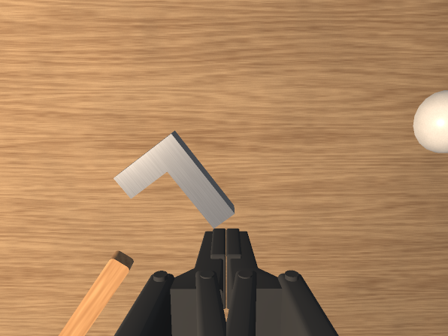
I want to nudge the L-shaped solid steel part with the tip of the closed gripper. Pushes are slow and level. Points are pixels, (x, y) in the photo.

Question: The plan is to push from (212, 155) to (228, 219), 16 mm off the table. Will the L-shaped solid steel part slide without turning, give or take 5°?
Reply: No.
